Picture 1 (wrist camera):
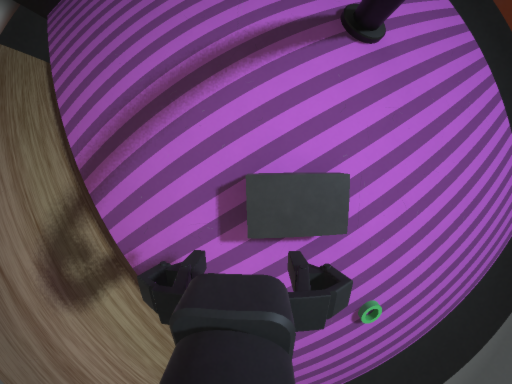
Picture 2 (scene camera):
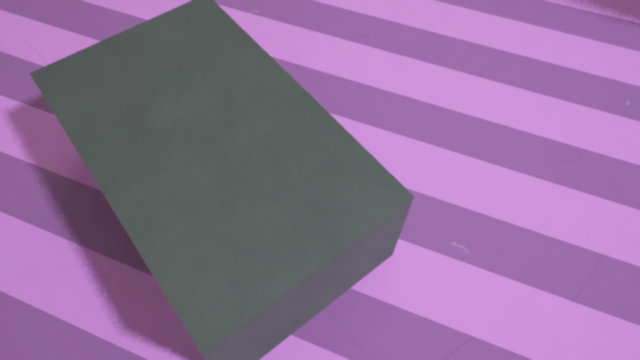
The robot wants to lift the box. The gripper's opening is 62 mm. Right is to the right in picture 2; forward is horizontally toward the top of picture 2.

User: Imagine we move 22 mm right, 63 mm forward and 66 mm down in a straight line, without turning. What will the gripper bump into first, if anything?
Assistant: Nothing
